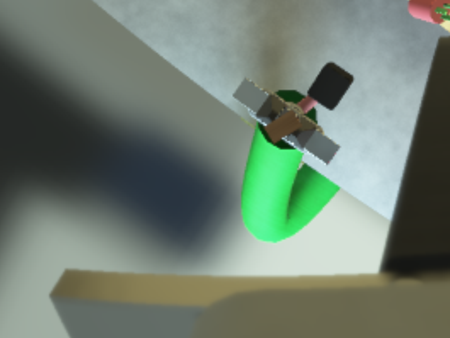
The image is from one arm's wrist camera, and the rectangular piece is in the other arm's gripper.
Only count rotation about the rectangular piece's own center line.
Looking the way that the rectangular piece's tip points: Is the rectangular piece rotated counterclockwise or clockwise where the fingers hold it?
Counterclockwise

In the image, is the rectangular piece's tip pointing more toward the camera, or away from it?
Toward

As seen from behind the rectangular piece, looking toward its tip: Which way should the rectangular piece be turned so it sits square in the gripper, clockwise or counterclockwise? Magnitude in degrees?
23° clockwise

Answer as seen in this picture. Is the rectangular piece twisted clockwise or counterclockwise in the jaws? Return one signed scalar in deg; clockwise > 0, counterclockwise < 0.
+23
